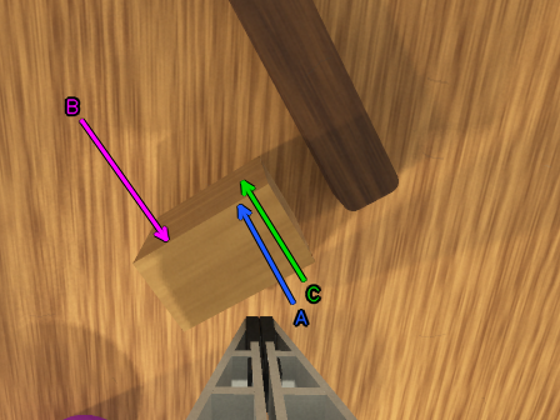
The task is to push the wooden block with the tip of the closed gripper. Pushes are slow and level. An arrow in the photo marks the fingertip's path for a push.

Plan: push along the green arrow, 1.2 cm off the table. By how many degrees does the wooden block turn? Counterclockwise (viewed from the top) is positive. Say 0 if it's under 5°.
59

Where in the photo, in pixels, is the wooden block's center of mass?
(224, 235)

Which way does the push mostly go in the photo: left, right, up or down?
up

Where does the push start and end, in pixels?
From (303, 279) to (243, 182)
